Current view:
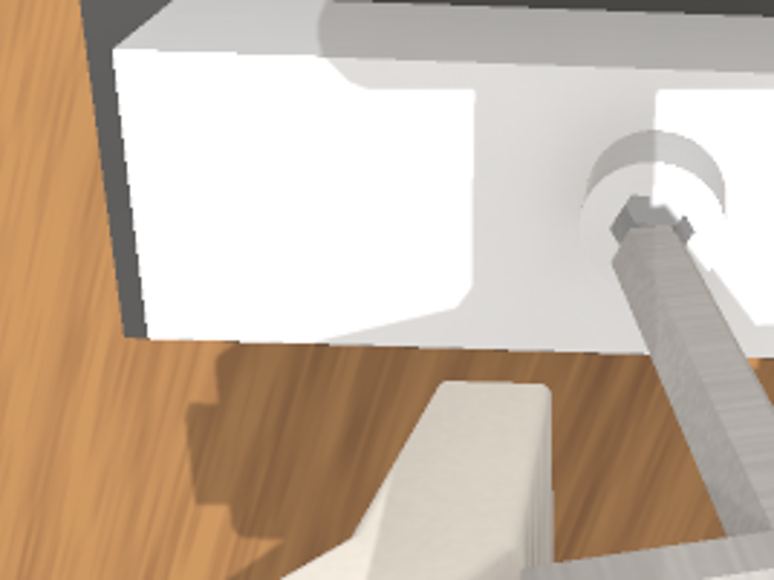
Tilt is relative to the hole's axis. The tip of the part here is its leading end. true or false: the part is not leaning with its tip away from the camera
false
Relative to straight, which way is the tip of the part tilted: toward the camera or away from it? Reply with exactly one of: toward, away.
away
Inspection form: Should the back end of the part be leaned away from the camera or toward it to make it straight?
The back end should be leaned 3° away from the camera.
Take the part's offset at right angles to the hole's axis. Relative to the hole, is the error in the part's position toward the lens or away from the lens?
Away from the lens
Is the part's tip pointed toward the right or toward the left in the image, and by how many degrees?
Toward the left, 14°
